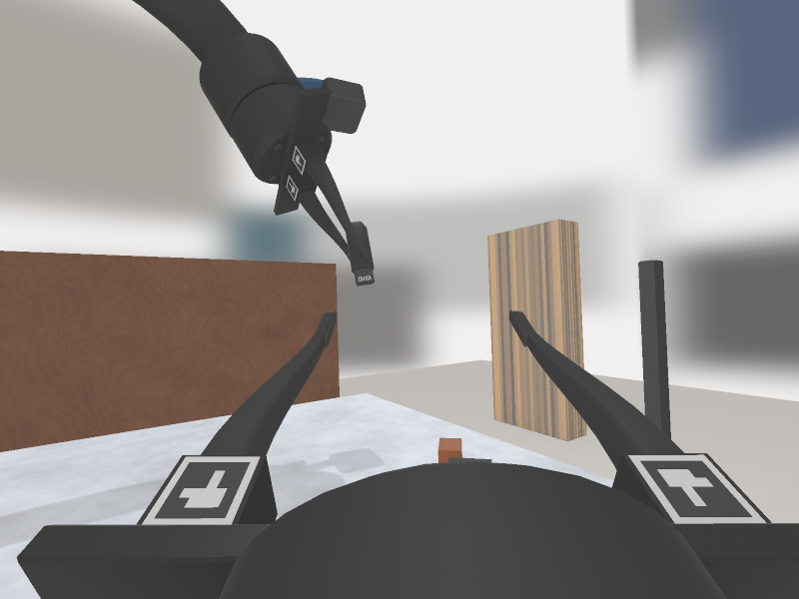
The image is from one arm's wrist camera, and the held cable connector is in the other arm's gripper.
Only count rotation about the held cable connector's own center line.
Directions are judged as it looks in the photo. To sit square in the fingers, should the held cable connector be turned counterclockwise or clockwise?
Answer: clockwise
